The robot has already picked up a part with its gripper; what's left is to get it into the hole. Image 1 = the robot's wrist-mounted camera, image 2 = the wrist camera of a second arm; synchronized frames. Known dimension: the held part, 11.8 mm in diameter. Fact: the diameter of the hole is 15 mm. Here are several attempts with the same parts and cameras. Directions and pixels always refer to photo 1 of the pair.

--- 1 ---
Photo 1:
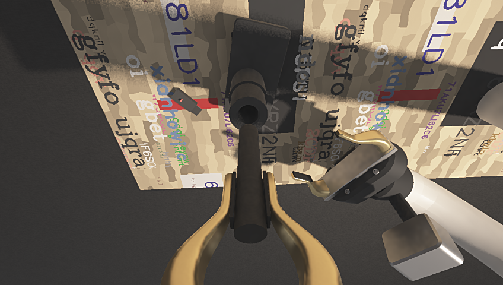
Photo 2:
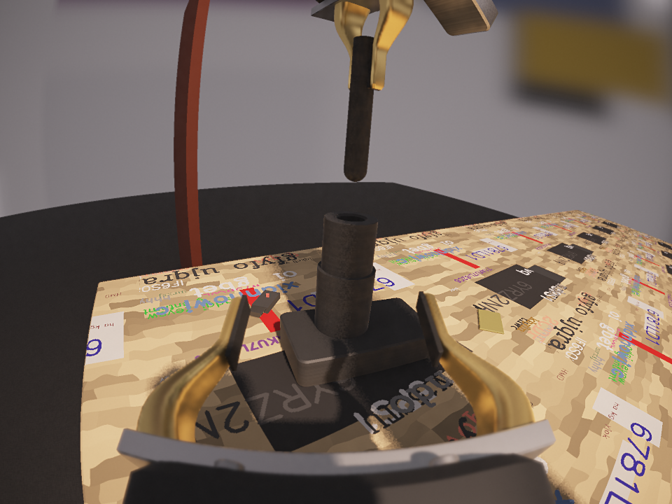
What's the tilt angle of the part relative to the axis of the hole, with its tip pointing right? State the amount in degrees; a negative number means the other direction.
0

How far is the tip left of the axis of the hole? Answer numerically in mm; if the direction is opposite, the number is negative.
0.0

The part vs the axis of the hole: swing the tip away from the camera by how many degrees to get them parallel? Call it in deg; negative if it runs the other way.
0

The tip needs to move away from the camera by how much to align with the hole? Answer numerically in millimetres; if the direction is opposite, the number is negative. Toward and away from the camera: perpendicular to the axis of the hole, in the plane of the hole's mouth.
0.0
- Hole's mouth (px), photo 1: (248, 115)

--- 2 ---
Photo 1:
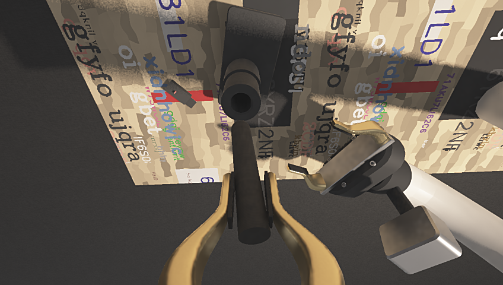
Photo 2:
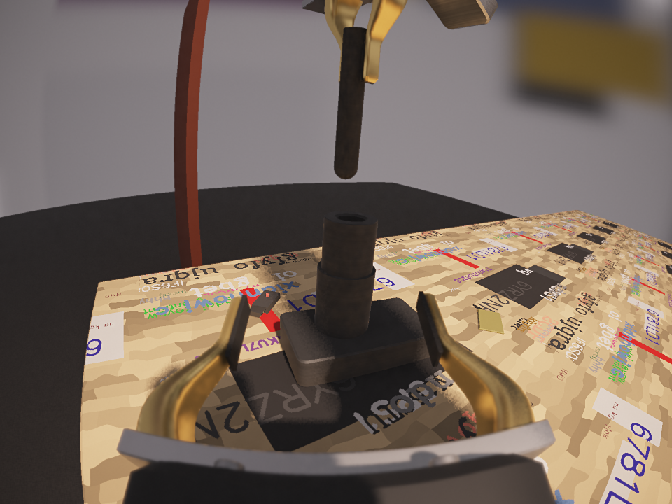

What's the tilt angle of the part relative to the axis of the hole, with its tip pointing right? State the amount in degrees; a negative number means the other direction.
-6

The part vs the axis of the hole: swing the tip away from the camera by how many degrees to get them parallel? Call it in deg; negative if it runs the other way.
3

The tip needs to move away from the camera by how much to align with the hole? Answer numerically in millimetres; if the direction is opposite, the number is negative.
-5.6
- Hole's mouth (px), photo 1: (241, 103)

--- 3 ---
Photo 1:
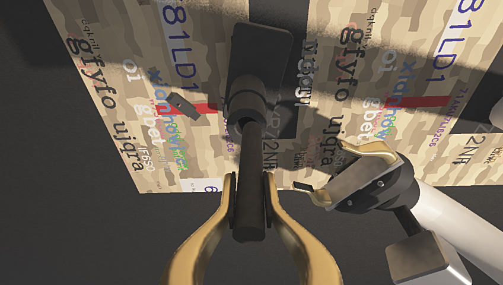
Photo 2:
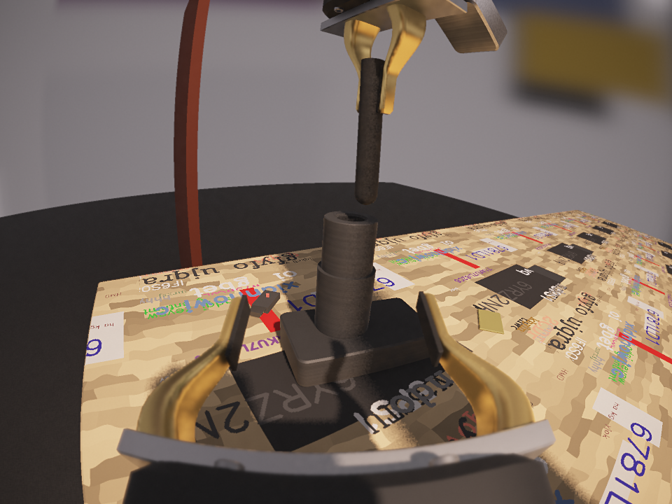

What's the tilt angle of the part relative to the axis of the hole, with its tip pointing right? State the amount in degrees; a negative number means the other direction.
1

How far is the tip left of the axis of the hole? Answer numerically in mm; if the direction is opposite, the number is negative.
-3.7

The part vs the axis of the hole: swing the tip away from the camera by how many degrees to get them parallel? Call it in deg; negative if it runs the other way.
1

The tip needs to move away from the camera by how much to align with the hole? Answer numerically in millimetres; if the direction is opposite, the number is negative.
5.4
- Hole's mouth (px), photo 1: (246, 127)
